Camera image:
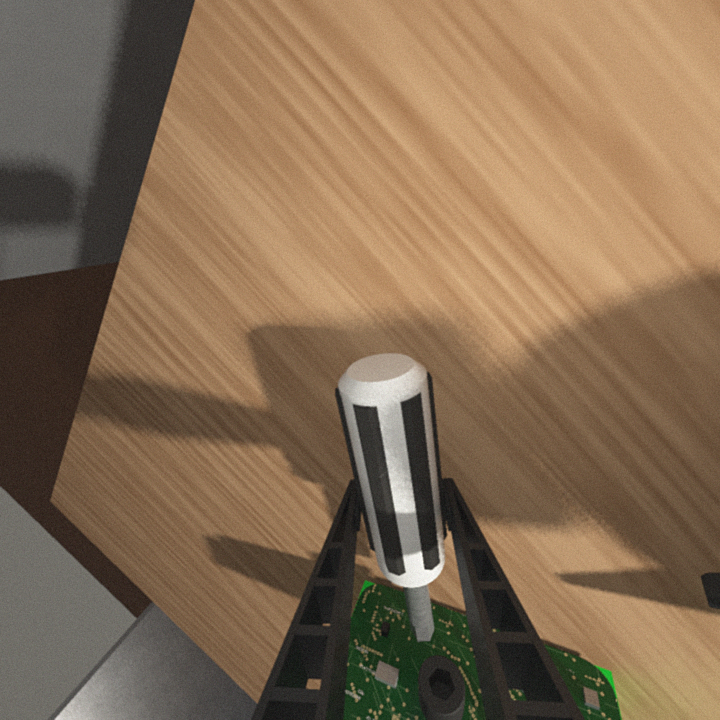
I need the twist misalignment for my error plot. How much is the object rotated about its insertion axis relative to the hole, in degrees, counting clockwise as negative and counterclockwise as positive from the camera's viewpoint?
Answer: 18°

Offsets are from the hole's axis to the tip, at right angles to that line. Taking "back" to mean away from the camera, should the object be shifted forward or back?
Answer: forward

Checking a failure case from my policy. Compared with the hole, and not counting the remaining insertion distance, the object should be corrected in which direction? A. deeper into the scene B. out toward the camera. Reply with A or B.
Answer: B

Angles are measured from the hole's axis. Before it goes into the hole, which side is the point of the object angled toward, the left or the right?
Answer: It's angled toward the right.

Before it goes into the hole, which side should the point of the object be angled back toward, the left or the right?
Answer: It should be angled back toward the left.

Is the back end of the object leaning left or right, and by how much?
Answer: Left, 5°

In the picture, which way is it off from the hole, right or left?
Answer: left

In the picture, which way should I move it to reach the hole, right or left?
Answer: right
